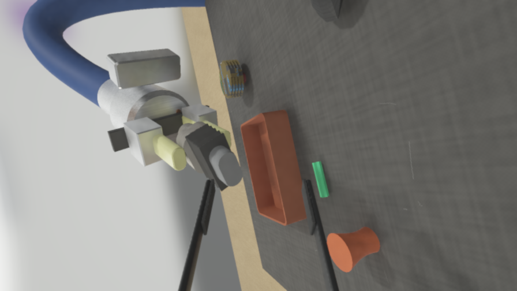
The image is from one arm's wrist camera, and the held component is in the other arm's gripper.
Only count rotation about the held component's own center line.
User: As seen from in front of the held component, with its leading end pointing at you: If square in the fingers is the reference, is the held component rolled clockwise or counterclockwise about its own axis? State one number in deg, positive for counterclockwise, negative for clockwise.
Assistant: 17

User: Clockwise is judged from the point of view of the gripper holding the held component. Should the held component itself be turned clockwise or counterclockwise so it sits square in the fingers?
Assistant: counterclockwise
